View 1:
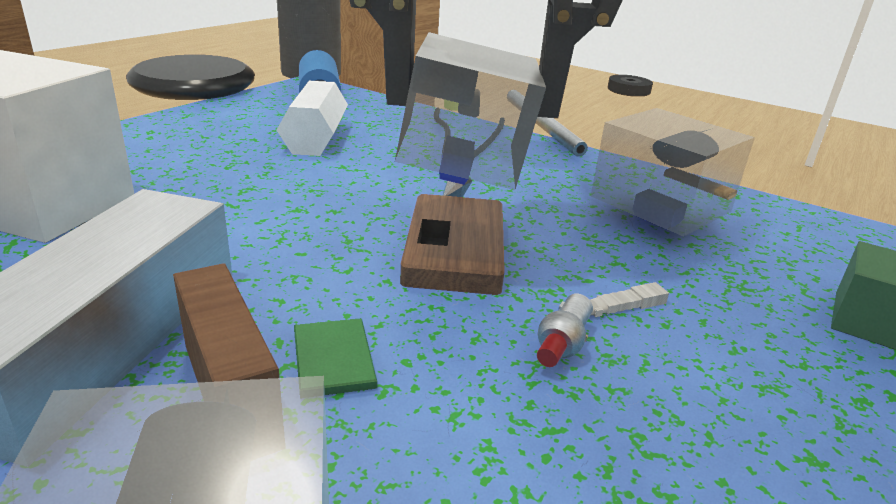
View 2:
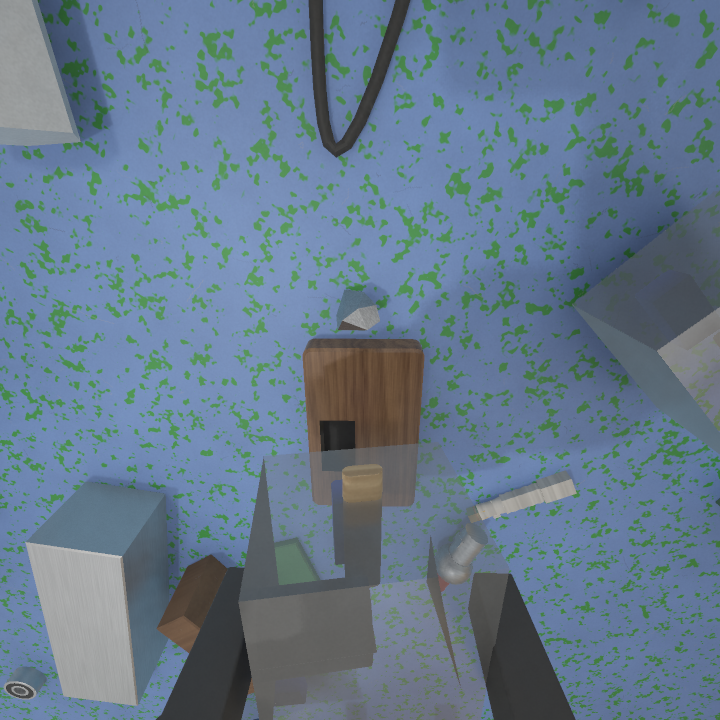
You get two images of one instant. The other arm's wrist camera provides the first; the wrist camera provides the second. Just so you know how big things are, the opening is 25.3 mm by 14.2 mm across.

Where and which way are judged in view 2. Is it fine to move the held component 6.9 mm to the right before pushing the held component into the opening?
Not yet. That move goes the wrong way. Swing the held component's back end 9° to the left and 3° further from the camera, pivoting on its leading end. Move the held component 6.9 mm to the left. Then slide it straight in.
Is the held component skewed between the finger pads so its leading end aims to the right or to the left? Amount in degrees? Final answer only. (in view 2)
Left, 9°
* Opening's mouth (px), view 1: (434, 231)
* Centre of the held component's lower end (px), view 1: (453, 173)
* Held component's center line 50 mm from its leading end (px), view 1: (480, 63)
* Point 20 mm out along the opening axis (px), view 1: (436, 193)
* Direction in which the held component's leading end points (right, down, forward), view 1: [-0.22, 0.86, 0.46]
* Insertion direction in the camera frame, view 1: [-0.06, 0.87, 0.49]
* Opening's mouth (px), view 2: (338, 446)
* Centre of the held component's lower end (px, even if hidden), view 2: (351, 503)
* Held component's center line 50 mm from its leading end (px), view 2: (375, 667)
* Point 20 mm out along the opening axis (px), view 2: (333, 480)
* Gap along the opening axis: 30.6 mm
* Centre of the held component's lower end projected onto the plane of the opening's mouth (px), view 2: (354, 447)
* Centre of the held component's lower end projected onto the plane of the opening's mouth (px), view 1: (448, 233)
